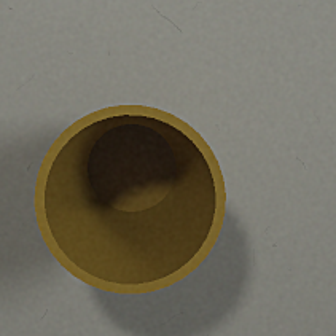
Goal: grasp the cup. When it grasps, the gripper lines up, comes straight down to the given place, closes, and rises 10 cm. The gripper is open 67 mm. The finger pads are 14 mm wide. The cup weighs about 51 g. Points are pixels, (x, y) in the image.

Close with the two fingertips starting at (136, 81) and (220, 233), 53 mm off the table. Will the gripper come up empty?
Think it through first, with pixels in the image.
Way in: clear.
The fingers overlap it by 34 mm from their tips.
Width at the pads: 61 mm
Once gripped, the pads press on it about 10° from head-on.
Weight: about 51 g
Center of mass: (131, 180), 22 mm horizontally from the middle of where it's gripped
The pads can hold that.
Answer: No.
